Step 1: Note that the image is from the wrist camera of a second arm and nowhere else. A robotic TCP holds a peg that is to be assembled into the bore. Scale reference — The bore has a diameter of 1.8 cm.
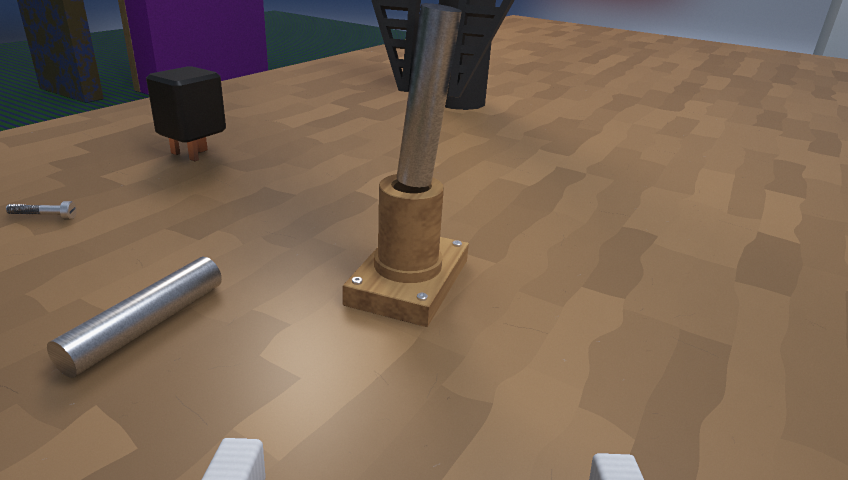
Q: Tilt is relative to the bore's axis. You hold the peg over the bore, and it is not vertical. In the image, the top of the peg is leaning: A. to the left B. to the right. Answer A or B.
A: B

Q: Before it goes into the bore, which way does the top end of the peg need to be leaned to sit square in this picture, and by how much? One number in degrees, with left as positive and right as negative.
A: 6°

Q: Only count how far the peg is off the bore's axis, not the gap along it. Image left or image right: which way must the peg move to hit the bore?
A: Image left
